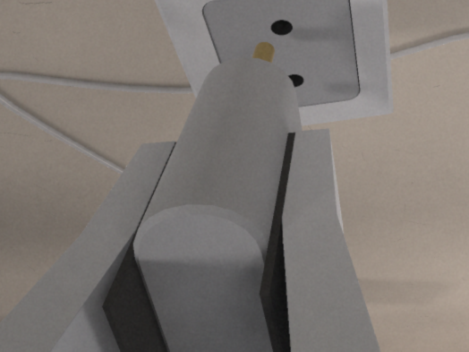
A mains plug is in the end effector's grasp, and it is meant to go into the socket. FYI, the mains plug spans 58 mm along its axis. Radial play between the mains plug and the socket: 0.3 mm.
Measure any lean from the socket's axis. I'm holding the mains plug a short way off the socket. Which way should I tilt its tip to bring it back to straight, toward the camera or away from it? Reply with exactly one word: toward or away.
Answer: toward
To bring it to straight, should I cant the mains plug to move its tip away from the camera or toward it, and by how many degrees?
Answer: Tip toward the camera, 17°
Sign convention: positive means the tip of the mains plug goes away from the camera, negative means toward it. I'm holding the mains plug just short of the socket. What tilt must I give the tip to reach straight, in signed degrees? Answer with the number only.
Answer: -17
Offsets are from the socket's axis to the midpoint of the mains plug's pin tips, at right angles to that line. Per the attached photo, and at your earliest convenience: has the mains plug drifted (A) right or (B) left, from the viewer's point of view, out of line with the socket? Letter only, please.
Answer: B
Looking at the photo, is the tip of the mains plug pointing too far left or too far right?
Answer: It's pointing too far right.
